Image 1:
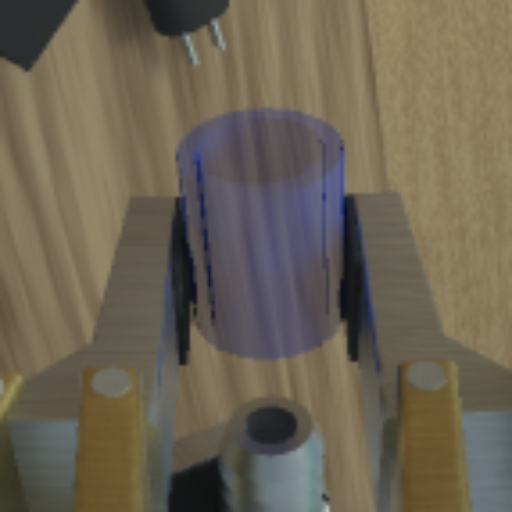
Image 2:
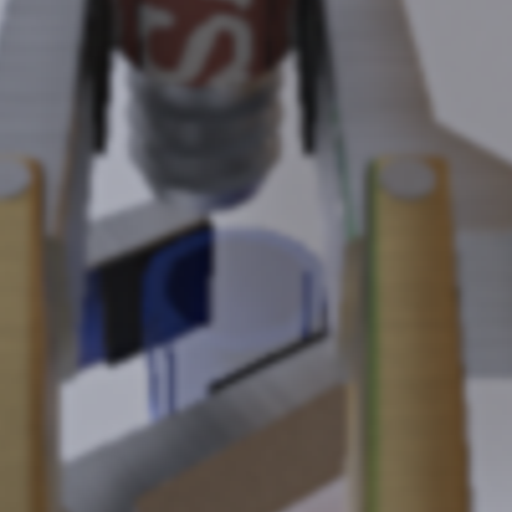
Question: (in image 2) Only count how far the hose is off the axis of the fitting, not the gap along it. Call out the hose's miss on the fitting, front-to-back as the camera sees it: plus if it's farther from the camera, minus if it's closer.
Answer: +2.8 mm
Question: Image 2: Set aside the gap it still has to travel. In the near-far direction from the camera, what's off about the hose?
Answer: It's too far from the camera.
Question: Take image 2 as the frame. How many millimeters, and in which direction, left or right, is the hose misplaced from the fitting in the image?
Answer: 3.9 mm, right
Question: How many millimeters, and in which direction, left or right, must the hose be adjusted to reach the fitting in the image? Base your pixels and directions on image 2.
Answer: 3.9 mm, left
